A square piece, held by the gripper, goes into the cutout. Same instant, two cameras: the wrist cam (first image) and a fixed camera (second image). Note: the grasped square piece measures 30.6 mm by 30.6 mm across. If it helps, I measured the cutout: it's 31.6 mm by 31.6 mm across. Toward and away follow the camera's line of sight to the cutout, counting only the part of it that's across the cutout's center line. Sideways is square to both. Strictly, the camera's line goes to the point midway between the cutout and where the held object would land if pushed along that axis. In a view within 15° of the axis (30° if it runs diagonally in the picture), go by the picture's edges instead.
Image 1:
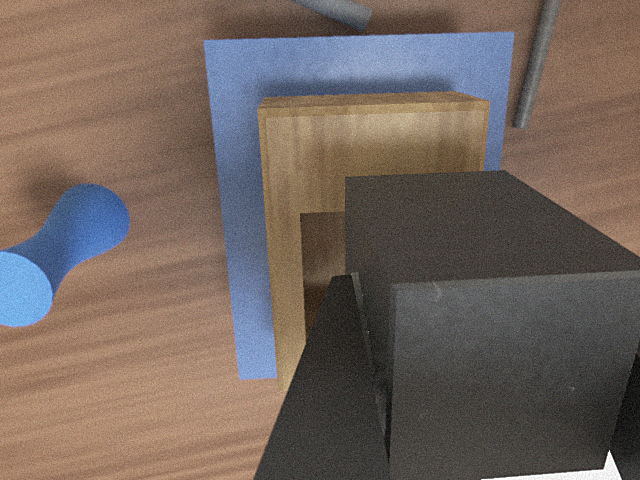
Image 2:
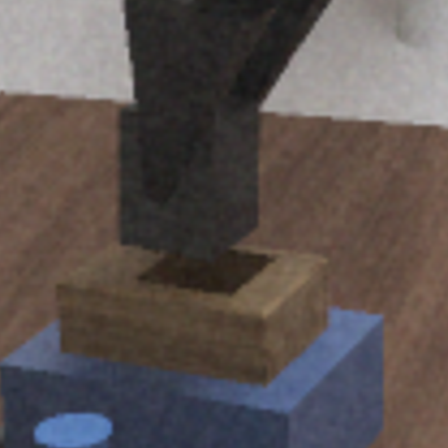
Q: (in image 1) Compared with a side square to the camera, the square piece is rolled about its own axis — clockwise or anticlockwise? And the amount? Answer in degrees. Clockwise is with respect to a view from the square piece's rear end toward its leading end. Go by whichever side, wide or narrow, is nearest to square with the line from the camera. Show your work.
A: Across its leading end, its midline runs from (347, 249) to (491, 242)
Square to the camera, that would run from (358, 283) to (484, 206)
So it's rolled about 32° clockwise
=> clockwise, 32°
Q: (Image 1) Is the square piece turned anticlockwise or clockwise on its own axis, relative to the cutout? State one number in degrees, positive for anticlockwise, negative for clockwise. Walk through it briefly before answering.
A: Across its leading end, its midline runs from (347, 249) to (491, 242)
Matched to the cutout, that would run from (347, 250) to (491, 242)
So it's rolled about 0°
=> 0
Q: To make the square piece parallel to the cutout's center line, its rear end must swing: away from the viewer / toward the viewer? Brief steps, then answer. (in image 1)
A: Leading end at (420, 246)
30 mm back along its center line: (472, 329)
If it were straight, that would be at (468, 323)
The difference has a component of 6.7 px away from the viewer
At about 5.74 px/mm, that's 6.7 / 5.74 = 1.2 mm
Its rear end leans asin(1.2 / 30) = 2° that way, so its leading end points toward the viewer
=> toward
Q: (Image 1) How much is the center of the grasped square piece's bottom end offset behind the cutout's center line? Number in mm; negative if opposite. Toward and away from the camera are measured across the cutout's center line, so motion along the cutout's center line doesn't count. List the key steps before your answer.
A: Image 1: leading end at (420, 246), cutout at (375, 278)
Image 2: leading end at (189, 236), cutout at (206, 268)
Let g be the gap along the axis, d the offset away from image 1's camera, and s the offset to the right in image 1
s ≈ 11.4 mm
In image 1 it looks -3.4 mm out along the axis: 0.46 g + 0.88 d - 0.1 s = -3.4
In image 2 it looks 10.0 mm out along the axis: 0.92 g - 0.03 d + 0.4 s = 10.0
Solving: g = 5.7 mm, d = -5.6 mm
=> -5.6
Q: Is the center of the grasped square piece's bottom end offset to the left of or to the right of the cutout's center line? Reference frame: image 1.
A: right
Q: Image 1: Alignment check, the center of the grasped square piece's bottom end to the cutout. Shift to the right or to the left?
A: left
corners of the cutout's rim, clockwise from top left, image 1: (299, 213), (451, 206), (442, 337), (305, 344)
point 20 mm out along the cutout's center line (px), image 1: (391, 326)
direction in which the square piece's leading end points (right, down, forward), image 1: [-0.08, -0.39, 0.92]
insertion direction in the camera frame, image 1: [-0.05, -0.36, 0.93]
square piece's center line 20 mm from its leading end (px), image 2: (189, 176)
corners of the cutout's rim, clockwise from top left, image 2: (133, 280), (183, 242), (277, 257), (231, 296)
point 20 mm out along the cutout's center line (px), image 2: (204, 207)
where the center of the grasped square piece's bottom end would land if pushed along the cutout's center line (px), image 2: (190, 254)
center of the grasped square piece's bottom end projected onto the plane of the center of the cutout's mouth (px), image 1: (414, 235)
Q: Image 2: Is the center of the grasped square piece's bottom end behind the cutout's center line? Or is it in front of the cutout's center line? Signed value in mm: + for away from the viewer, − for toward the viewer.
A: 11.7
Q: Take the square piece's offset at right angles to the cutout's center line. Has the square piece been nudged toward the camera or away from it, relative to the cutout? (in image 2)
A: Away from it
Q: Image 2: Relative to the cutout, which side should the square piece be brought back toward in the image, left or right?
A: Right
